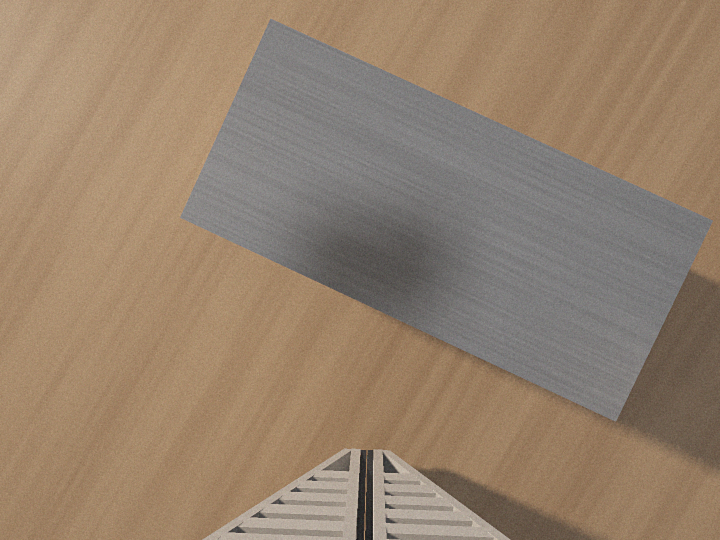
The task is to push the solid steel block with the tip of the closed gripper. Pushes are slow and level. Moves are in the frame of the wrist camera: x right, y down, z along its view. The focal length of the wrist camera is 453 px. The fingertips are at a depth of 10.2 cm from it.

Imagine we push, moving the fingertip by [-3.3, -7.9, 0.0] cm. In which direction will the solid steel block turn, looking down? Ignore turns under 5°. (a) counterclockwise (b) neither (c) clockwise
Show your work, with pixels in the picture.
The push goes from [366, 469] to [221, 121].
In the picture, it goes mostly up.
The center of mass is at [431, 226]. Projected to the push's height, it's at [426, 229].
The push's line passes left of the center of mass.
Pushing up, left of the center of mass, turns it clockwise.
Answer: c
